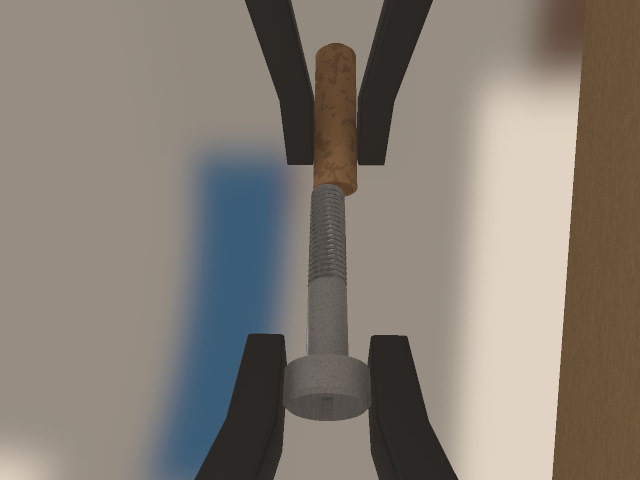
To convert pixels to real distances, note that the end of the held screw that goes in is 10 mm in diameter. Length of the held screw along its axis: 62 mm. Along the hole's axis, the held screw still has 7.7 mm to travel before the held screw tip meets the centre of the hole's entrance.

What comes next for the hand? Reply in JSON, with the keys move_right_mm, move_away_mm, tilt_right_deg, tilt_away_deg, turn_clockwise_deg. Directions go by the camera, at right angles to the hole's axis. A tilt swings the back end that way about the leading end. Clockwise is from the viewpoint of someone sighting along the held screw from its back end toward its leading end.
{"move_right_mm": 2.3, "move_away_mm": 13.9, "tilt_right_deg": 0, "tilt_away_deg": 21, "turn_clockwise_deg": 0}

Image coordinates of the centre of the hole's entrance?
x=335, y=189

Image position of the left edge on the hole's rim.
x=317, y=189

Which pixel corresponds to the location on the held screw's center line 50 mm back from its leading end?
x=327, y=354

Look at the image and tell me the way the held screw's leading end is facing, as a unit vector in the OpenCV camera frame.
[0.01, -0.79, 0.61]

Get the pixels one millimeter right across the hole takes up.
3.1

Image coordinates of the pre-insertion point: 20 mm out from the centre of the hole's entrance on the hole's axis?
x=335, y=249

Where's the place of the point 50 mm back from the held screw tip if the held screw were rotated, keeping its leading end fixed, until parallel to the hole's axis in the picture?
x=326, y=373

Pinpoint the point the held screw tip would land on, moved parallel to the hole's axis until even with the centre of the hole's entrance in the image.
x=328, y=170

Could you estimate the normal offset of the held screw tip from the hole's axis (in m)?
0.014 m
